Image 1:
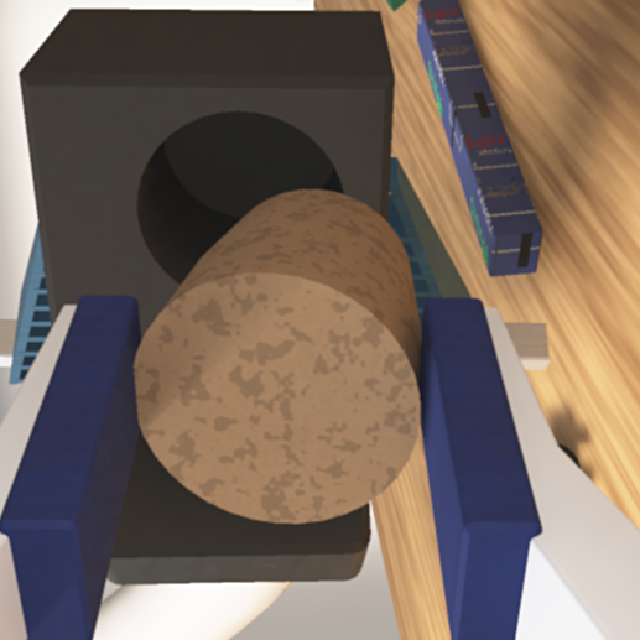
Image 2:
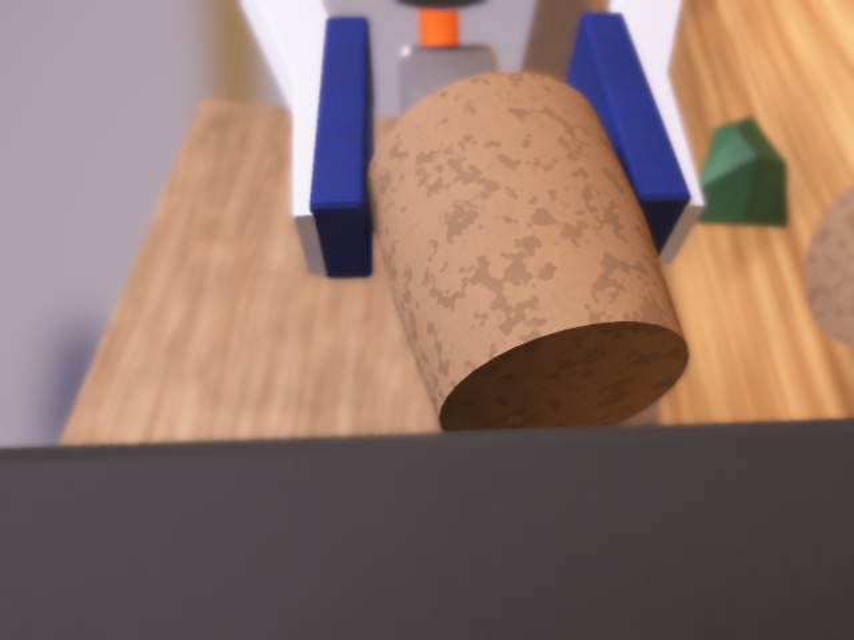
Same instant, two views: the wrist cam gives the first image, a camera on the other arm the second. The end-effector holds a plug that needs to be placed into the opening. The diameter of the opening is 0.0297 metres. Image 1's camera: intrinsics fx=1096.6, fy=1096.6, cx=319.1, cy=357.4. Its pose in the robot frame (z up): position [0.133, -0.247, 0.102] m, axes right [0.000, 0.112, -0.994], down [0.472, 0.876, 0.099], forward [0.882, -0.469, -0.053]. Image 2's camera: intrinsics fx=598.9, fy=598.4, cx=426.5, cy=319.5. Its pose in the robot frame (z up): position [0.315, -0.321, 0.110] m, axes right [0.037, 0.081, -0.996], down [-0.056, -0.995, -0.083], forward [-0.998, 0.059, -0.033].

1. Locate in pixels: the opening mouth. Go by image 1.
[241, 212]

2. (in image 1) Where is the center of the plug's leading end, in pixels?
[316, 279]

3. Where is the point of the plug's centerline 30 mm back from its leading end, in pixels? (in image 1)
[277, 396]

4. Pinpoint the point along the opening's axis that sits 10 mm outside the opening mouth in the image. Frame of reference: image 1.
[237, 242]

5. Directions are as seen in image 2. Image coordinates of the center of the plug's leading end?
[562, 397]

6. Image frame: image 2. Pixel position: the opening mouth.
[466, 567]

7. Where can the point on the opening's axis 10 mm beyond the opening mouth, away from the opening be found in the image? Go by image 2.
[458, 459]

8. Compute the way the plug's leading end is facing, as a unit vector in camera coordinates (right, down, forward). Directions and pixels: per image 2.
[0.18, 0.80, -0.57]

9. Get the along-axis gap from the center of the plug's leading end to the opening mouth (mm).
15 mm

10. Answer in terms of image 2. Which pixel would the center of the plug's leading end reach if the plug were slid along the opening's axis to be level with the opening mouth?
[592, 554]

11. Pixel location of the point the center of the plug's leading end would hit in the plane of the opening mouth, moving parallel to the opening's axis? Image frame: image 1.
[315, 233]

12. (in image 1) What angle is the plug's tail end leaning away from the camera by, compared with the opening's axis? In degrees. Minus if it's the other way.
-1

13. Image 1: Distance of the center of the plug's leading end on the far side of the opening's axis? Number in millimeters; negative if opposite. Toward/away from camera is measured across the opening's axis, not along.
2

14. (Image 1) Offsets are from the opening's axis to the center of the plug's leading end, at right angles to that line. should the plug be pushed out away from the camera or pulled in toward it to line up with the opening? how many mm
pulled in toward the camera, 2 mm

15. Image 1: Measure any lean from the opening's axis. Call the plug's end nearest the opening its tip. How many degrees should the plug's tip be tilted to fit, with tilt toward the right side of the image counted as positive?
-8°

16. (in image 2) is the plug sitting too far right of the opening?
yes
